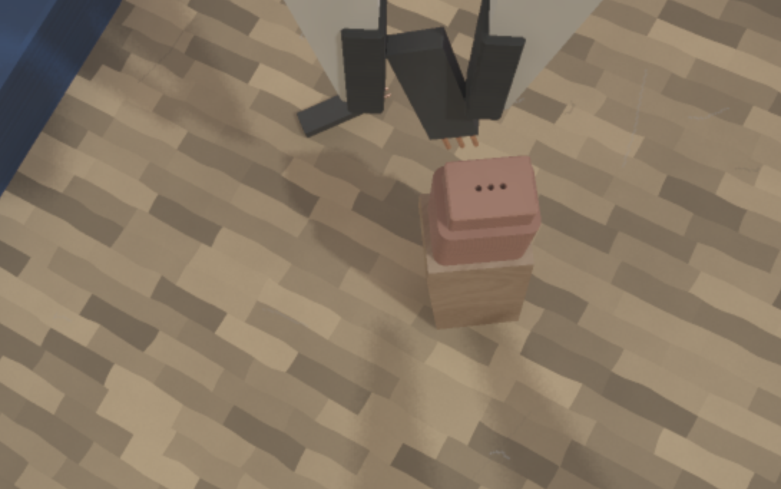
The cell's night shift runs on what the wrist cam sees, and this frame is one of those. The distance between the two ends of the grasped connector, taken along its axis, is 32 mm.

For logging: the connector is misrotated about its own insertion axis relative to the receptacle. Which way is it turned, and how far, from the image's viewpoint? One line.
clockwise 8 degrees
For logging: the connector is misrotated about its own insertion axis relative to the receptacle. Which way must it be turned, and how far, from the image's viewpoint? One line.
counterclockwise 8 degrees
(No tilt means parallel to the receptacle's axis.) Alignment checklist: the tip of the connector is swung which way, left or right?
right
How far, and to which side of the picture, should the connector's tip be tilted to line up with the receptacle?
18° to the left
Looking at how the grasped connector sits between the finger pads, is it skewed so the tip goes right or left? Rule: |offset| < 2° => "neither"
Right
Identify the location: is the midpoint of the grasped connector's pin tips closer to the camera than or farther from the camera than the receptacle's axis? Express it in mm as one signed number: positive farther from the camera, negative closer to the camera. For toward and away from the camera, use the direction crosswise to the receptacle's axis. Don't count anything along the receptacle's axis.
-3
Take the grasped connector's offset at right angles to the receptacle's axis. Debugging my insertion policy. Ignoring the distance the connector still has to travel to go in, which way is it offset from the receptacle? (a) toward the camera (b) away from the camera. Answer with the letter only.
a
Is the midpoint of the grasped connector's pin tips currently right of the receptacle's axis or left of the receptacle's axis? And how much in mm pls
7 mm left
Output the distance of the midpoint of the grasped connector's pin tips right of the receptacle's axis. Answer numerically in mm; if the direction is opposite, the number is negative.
-7
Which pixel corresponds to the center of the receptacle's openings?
[490, 186]
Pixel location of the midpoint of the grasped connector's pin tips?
[462, 145]
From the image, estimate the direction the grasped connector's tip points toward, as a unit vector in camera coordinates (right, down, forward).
[0.32, 0.29, 0.90]
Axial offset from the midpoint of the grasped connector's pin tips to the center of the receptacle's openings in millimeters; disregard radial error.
22 mm
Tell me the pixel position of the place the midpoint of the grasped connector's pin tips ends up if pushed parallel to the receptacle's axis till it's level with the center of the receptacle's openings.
[452, 191]
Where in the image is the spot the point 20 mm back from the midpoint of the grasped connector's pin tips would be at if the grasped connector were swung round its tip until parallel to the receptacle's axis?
[475, 90]
